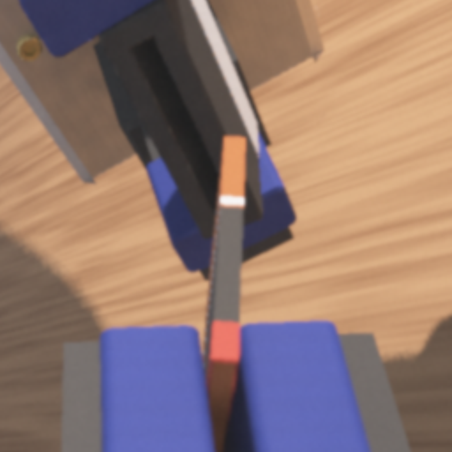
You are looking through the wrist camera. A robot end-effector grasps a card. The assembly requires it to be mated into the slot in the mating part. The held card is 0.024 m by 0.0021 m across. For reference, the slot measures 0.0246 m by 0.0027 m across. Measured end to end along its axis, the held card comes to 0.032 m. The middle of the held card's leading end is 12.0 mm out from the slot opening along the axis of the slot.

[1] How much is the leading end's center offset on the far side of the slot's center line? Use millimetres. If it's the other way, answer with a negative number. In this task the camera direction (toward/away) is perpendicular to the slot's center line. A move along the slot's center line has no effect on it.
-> +5.1
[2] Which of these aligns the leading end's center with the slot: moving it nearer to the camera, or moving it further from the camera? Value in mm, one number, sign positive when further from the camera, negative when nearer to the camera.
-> -5.1
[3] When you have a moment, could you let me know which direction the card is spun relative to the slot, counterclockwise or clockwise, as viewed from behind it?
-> Clockwise
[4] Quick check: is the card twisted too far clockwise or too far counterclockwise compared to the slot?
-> clockwise
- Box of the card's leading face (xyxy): [205, 135, 245, 310]
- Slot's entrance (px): (187, 136)
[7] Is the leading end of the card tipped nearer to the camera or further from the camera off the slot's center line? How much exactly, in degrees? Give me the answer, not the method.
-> Nearer, 1°
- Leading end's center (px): (223, 231)
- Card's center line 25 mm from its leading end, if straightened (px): (225, 393)
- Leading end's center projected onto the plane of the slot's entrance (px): (222, 173)
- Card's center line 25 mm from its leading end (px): (214, 395)
